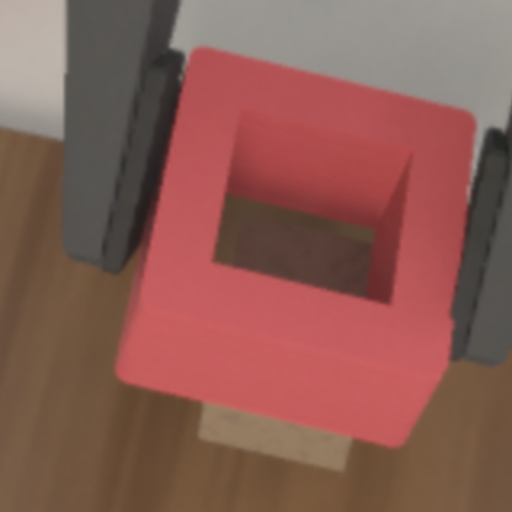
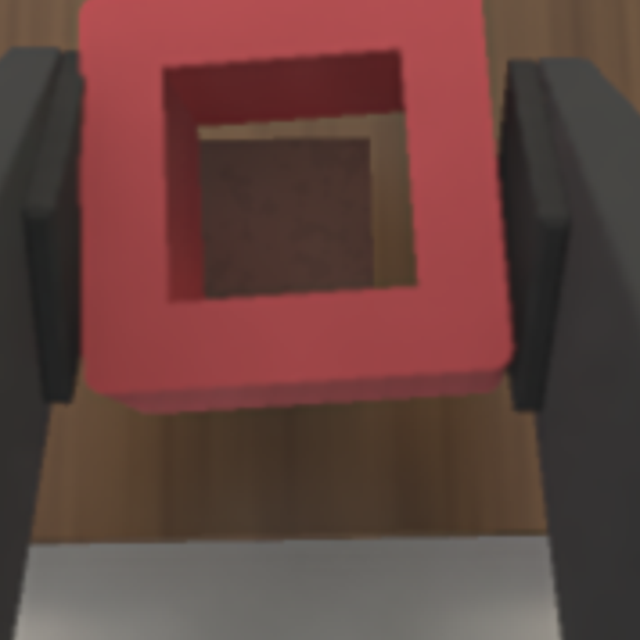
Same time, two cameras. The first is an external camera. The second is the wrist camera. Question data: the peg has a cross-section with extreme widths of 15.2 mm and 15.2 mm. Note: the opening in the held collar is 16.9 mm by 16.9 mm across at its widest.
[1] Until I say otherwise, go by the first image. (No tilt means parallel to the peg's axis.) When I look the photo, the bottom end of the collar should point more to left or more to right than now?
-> right

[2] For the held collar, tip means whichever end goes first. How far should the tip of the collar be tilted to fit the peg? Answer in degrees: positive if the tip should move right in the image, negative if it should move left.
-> +6°

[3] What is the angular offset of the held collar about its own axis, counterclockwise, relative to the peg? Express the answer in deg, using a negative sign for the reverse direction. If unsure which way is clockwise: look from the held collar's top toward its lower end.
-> +2

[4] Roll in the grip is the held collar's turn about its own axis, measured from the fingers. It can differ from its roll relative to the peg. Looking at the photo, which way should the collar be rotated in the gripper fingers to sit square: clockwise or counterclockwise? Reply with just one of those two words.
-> clockwise

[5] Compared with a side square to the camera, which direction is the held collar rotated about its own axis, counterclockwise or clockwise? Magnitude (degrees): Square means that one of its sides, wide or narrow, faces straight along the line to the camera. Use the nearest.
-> Counterclockwise, 12°

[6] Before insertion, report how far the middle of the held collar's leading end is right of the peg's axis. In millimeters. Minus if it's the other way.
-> -2.4

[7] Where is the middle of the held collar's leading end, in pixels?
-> (280, 283)

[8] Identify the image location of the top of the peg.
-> (303, 297)

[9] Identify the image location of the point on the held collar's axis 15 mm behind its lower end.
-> (312, 210)

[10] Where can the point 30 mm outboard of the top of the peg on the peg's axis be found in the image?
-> (336, 139)

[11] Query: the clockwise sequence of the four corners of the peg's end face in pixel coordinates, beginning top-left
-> (242, 214), (391, 247), (366, 383), (212, 349)

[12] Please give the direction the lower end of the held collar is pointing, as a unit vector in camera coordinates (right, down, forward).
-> [-0.16, 0.60, 0.78]

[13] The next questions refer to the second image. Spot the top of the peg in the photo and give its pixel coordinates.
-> (277, 229)

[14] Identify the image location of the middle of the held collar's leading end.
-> (307, 222)

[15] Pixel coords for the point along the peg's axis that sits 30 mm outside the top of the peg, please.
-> (273, 125)

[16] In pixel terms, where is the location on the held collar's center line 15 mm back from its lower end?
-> (288, 177)

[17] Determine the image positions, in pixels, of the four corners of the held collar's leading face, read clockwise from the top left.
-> (126, 65), (474, 38), (504, 392), (133, 415)

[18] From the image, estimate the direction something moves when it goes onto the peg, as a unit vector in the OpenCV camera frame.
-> [-0.02, 0.27, 0.96]

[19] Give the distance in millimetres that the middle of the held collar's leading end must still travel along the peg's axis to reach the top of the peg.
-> 2.0 mm

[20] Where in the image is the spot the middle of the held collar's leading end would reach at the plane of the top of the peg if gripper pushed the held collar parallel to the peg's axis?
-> (307, 227)

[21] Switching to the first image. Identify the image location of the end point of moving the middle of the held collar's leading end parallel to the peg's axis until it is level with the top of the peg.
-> (278, 293)
